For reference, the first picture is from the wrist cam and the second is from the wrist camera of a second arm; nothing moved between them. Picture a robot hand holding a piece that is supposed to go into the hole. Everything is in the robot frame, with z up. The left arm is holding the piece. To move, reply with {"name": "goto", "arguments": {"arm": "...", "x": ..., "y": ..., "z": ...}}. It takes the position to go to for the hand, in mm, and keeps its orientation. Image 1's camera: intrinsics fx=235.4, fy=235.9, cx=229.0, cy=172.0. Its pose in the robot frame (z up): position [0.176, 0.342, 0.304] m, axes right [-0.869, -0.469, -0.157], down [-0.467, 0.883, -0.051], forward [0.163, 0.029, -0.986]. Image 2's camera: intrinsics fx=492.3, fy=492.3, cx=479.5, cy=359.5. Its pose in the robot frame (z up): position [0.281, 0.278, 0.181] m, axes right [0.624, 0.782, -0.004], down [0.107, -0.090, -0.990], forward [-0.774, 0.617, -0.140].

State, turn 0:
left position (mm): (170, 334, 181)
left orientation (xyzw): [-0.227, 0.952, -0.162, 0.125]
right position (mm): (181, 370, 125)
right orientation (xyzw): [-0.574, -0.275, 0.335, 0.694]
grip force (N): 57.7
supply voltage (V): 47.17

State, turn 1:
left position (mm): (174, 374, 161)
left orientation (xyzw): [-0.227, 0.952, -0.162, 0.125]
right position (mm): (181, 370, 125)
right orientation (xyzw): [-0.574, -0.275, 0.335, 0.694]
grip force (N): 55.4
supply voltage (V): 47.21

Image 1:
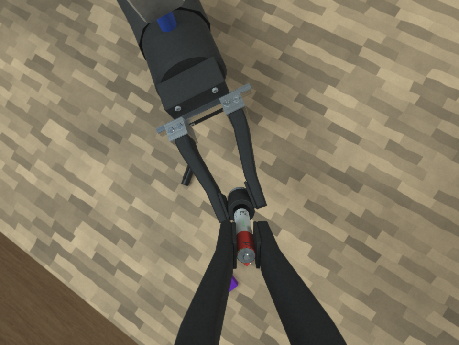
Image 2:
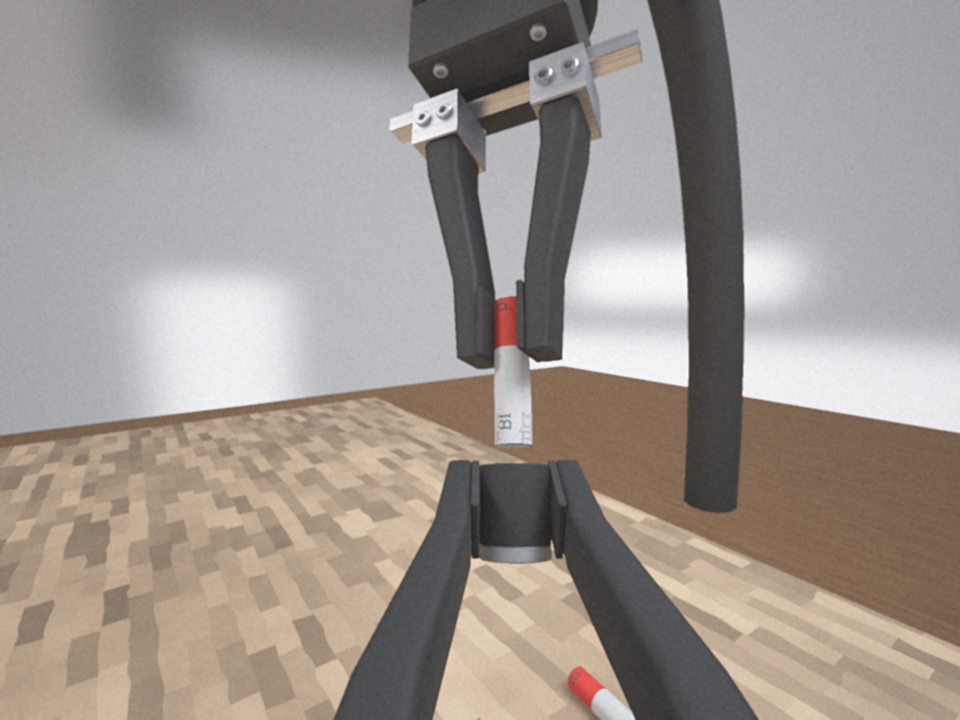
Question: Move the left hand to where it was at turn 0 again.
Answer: {"name": "goto", "arguments": {"arm": "left", "x": 170, "y": 334, "z": 181}}
